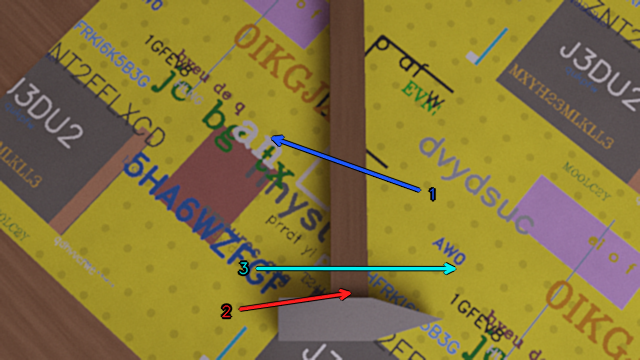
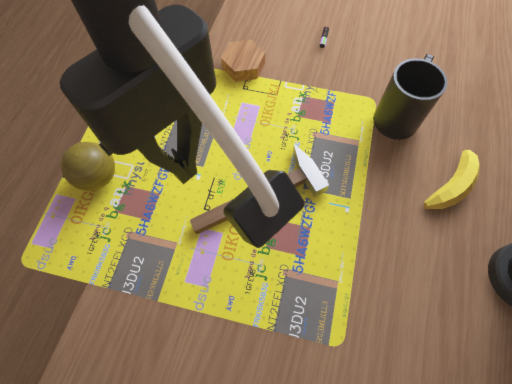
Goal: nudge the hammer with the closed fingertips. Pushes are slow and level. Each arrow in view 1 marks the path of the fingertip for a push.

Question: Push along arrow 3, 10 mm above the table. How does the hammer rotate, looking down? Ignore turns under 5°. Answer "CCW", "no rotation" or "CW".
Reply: CW
